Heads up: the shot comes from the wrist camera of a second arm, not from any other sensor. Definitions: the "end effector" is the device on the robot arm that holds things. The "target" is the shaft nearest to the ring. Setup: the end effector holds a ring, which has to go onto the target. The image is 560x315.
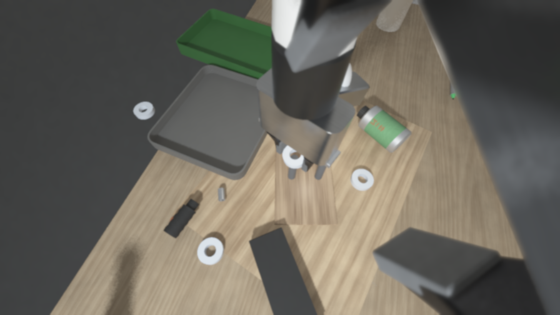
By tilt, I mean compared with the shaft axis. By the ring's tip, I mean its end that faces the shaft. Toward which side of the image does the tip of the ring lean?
Right

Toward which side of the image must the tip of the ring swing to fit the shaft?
Left

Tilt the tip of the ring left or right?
Left
